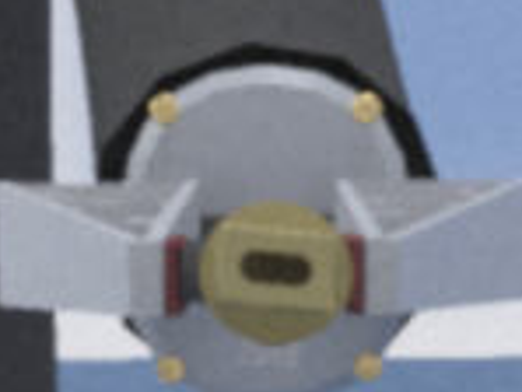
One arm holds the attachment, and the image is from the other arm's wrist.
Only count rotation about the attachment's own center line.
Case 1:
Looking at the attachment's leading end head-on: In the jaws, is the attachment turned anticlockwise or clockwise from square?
Clockwise
